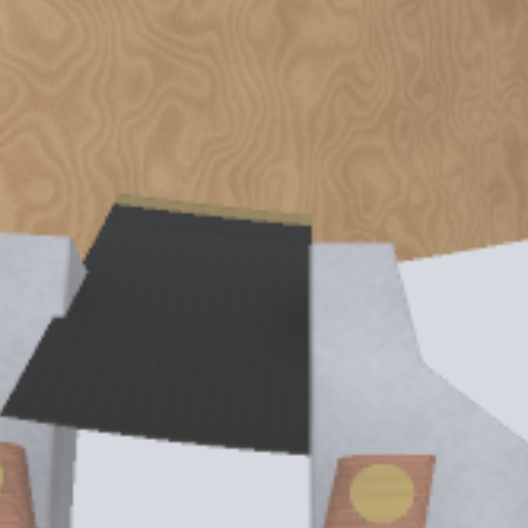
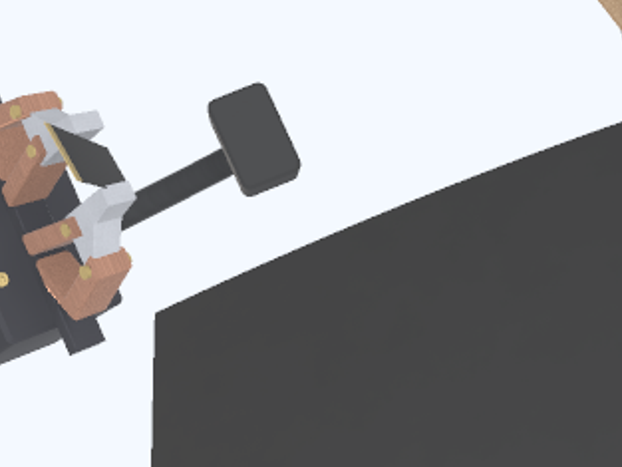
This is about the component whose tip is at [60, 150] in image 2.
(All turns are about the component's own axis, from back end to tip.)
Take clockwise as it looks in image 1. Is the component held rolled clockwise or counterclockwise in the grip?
clockwise

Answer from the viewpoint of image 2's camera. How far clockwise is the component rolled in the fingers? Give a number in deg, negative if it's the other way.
-6
